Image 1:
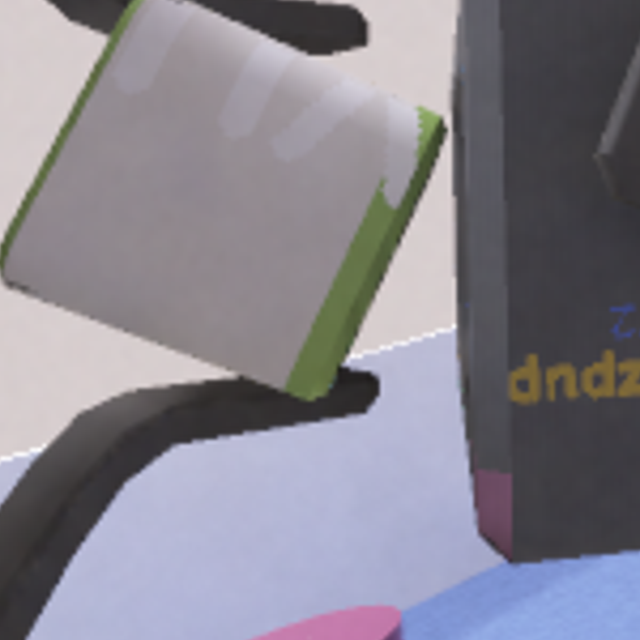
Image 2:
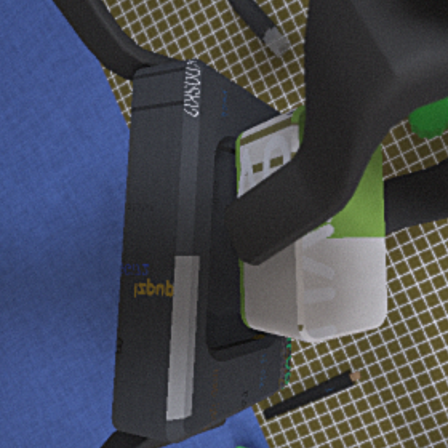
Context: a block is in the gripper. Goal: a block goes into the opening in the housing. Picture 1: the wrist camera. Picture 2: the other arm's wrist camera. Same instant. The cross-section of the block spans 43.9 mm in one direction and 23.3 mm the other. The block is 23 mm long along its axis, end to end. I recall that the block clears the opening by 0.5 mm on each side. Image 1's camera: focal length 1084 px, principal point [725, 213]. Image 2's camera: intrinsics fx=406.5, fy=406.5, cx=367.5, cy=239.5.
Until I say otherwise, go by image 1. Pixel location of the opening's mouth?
[459, 232]

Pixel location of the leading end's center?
[389, 263]

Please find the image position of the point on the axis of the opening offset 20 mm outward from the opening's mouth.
[236, 239]

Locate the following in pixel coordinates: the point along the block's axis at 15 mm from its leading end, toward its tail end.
[225, 196]

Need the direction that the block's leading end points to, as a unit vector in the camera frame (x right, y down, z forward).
[0.88, 0.41, 0.24]

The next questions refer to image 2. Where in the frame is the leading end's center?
[282, 229]

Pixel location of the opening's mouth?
[252, 248]

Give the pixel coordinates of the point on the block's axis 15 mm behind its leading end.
[321, 226]

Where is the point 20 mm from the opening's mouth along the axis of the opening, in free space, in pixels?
[329, 249]

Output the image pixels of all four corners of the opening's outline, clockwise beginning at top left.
[222, 139], [284, 167], [277, 337], [211, 355]

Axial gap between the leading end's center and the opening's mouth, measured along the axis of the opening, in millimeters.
6.4 mm

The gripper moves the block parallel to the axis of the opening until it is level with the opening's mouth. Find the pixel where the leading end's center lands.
[259, 229]

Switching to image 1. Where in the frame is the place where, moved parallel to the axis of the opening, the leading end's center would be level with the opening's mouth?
[461, 261]

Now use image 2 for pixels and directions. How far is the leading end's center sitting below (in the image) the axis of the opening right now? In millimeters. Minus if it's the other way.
-4.5

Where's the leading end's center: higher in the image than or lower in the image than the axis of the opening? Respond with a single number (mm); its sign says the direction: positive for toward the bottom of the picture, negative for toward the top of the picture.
-4.5

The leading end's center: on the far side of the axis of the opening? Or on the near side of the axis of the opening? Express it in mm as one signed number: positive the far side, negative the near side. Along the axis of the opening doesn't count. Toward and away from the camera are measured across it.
2.8

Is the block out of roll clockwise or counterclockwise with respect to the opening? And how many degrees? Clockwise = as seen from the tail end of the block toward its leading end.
5° counterclockwise

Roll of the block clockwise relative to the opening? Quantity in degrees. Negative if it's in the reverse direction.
-5

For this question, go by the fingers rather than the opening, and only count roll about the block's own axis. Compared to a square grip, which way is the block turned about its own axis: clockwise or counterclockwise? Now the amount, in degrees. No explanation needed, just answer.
4° counterclockwise

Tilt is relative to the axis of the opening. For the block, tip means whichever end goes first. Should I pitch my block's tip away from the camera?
No.

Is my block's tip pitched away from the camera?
Yes.
